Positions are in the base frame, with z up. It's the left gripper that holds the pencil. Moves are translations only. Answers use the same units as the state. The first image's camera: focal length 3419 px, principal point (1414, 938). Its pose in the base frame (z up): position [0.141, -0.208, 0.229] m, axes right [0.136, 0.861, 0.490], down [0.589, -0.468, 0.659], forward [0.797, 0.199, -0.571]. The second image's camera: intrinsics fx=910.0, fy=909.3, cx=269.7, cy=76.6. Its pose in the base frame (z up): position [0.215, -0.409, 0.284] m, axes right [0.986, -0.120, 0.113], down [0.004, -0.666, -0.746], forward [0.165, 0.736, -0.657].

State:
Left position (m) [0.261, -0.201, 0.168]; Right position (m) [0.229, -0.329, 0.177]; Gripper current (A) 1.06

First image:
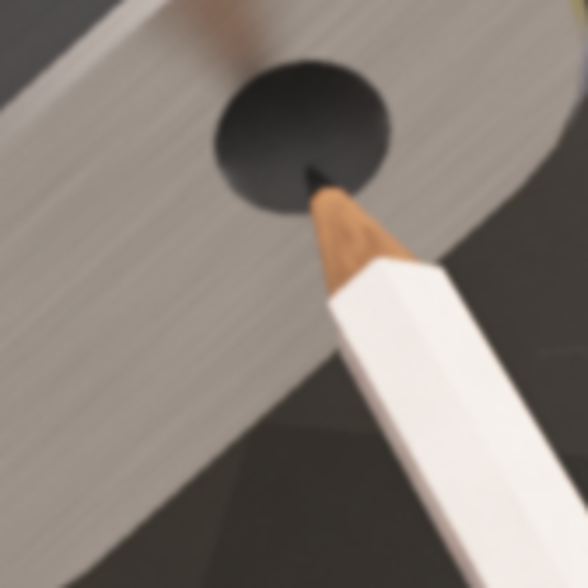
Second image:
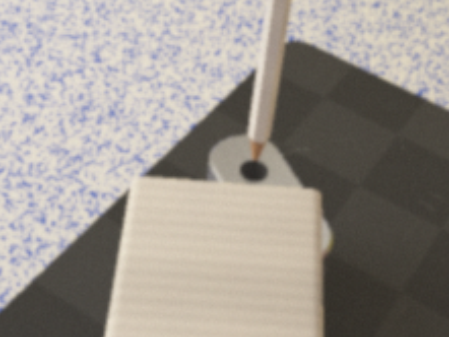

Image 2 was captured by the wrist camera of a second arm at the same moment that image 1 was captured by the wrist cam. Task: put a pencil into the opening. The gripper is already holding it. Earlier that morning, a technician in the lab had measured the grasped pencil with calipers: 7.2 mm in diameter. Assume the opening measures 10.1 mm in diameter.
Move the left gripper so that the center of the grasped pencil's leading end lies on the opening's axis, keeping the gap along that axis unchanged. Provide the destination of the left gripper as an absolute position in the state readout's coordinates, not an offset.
[0.261, -0.200, 0.168]

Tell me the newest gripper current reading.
1.06 A
